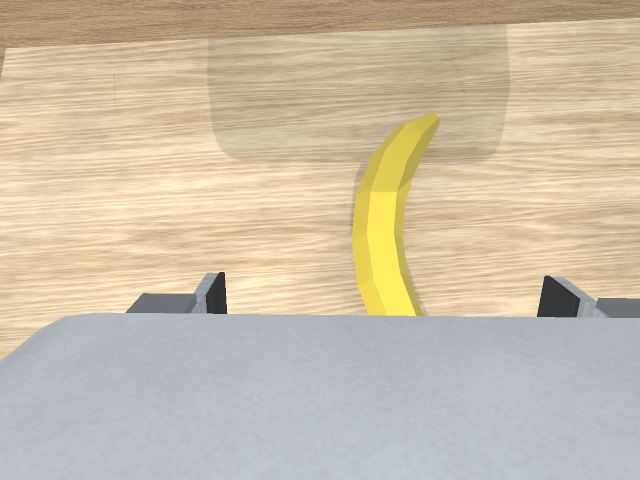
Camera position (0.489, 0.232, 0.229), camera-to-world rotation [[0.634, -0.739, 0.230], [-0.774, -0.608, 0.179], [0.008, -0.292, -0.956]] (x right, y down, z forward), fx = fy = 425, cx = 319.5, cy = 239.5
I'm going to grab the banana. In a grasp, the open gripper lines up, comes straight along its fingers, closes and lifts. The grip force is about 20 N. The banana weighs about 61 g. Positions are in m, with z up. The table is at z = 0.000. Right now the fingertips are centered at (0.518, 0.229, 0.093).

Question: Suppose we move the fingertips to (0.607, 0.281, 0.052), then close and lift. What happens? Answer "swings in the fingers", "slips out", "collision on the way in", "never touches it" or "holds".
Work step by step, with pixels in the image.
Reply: Open fingertips: (290, 103) and (497, 106)
Their height above the table: 0.052 m
Way in: clear.
Between the pads: nothing. They close 0.033 m short of it.
Answer: never touches it

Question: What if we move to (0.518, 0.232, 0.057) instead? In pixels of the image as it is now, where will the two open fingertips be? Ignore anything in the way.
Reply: (238, 310) and (486, 313)

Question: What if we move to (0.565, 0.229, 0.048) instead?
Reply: (319, 235) and (542, 238)
